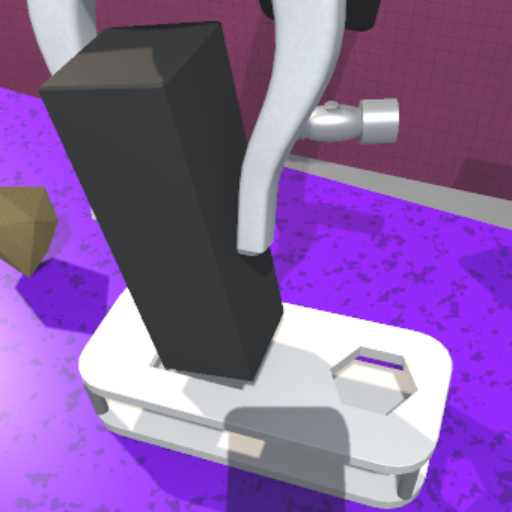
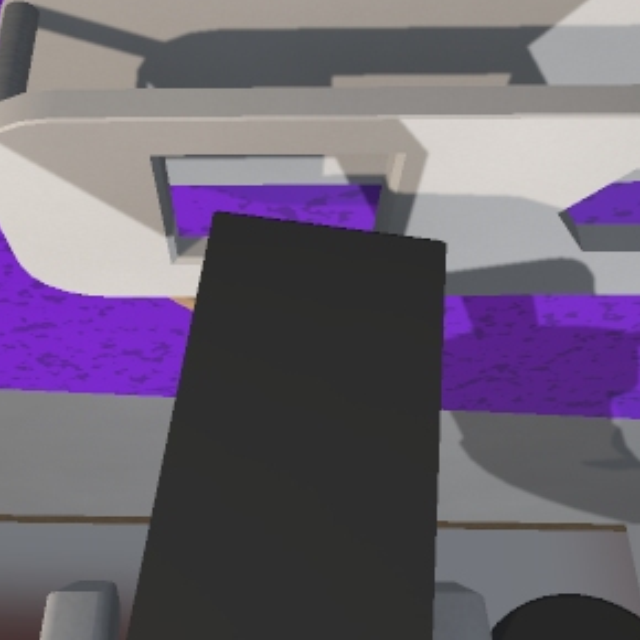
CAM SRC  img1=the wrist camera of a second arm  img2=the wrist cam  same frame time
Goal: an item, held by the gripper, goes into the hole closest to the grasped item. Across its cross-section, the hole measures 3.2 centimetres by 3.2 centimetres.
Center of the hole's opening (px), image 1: [214, 341]
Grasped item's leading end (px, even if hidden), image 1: [225, 340]
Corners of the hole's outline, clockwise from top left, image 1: [189, 300], [272, 318], [241, 387], [152, 364]
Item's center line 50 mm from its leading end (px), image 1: [183, 212]
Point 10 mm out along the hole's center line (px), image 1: [211, 321]
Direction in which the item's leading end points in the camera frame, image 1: [0.17, 0.65, 0.74]
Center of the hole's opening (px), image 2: [276, 215]
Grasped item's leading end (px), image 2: [322, 273]
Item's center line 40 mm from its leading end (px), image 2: [286, 571]
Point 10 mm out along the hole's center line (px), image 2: [277, 278]
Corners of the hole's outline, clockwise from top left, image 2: [157, 159], [397, 157], [373, 261], [177, 262]
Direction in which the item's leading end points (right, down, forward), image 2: [0.16, -0.81, 0.56]
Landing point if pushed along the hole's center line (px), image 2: [320, 228]
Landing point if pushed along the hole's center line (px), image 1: [227, 355]
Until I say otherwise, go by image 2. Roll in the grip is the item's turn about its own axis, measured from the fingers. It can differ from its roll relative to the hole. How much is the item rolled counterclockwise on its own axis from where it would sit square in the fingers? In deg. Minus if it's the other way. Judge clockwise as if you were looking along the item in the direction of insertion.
0.0
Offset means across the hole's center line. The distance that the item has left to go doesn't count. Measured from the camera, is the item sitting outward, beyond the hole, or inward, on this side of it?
Outward
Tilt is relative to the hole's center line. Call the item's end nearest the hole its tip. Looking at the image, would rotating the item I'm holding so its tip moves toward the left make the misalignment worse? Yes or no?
No
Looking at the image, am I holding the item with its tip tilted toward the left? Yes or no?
No
